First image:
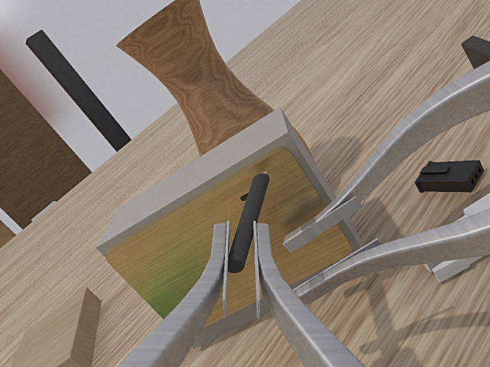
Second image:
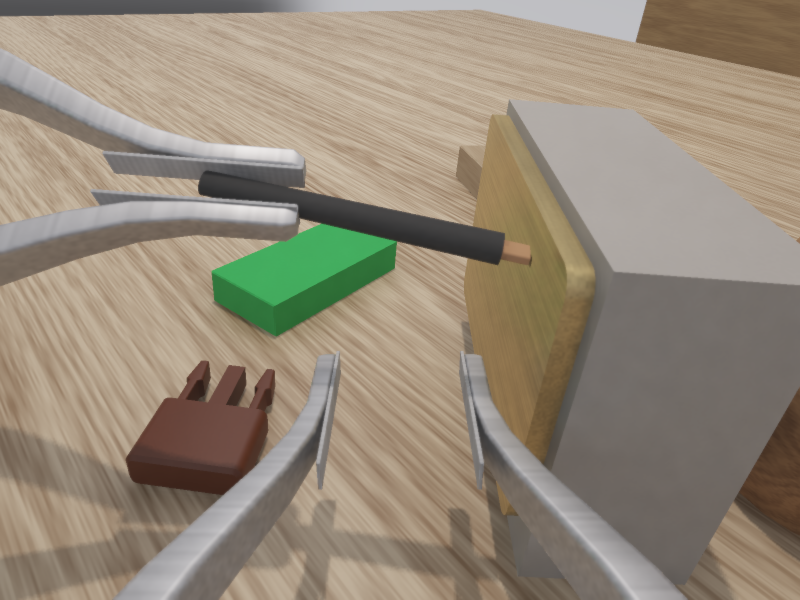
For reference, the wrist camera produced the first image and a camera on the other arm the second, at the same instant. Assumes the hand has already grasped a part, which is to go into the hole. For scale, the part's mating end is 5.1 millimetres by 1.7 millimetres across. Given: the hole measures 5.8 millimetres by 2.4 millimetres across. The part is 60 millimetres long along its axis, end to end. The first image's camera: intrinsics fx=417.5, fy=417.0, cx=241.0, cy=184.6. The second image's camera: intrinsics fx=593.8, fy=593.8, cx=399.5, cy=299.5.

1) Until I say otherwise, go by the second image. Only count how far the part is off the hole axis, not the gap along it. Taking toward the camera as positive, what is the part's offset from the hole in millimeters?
13 mm

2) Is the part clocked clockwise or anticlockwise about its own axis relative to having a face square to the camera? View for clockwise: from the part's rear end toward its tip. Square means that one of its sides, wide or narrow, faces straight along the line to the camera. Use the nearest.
clockwise

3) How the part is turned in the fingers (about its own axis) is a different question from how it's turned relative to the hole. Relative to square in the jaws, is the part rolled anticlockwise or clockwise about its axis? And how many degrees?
anticlockwise, 31°

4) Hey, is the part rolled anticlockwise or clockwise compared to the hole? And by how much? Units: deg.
clockwise, 3°

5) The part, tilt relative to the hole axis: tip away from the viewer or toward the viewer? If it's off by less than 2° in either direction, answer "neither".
toward

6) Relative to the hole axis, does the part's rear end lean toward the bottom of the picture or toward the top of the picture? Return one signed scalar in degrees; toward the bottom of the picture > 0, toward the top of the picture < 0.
-8
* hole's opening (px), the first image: (246, 196)
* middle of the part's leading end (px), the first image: (262, 174)
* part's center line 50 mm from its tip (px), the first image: (241, 245)
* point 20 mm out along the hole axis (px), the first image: (247, 221)
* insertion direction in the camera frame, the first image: [0.00, -0.44, 0.90]
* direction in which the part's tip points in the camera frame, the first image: [0.17, -0.44, 0.88]
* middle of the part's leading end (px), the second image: (529, 255)
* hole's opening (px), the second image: (528, 257)
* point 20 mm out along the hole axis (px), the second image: (429, 249)
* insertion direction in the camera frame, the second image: [1.00, 0.07, 0.04]
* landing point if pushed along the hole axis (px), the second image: (547, 256)
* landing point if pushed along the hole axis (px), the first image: (262, 171)
